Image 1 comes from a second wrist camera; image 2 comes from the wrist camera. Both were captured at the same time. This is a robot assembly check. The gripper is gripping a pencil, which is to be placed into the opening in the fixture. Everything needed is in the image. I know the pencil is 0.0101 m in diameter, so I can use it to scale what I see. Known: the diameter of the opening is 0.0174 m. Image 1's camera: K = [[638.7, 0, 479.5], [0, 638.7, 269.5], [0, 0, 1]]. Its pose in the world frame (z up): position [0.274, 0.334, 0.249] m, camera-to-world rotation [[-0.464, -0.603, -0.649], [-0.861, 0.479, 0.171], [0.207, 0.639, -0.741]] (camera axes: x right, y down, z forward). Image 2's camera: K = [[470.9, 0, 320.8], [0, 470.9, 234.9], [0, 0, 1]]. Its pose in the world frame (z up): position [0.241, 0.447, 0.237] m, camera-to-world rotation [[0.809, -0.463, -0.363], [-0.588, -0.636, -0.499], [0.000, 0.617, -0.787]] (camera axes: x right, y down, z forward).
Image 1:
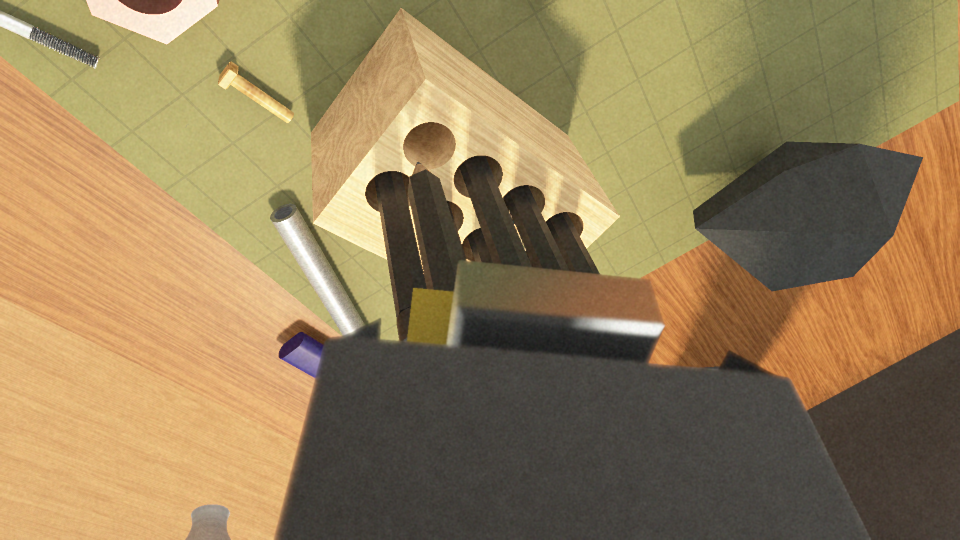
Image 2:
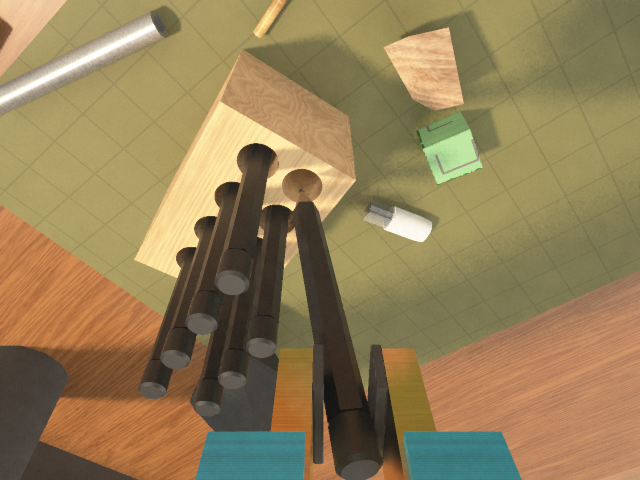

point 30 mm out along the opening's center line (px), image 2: (299, 228)
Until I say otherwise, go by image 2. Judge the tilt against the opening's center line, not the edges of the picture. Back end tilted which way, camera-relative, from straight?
Toward the camera.
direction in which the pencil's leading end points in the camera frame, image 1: [-0.18, -0.53, 0.83]
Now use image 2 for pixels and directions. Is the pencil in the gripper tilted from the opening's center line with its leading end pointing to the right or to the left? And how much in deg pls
8 degrees left
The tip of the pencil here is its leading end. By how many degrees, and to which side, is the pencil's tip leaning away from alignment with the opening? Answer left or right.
8 degrees, left
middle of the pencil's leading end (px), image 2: (300, 189)
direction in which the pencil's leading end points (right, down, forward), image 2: [-0.14, -0.57, 0.81]
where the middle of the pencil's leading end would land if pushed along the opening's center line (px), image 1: (413, 146)
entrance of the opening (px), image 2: (302, 186)
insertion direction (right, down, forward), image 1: [-0.21, -0.64, 0.74]
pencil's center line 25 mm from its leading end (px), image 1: (426, 197)
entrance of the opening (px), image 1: (429, 146)
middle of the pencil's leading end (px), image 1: (418, 163)
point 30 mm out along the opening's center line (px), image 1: (444, 197)
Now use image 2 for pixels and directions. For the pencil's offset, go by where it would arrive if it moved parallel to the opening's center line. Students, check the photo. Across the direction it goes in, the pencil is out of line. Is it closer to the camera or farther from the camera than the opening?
Closer
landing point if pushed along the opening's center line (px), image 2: (301, 175)
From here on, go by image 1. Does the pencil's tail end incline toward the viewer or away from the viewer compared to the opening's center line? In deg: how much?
8 degrees toward
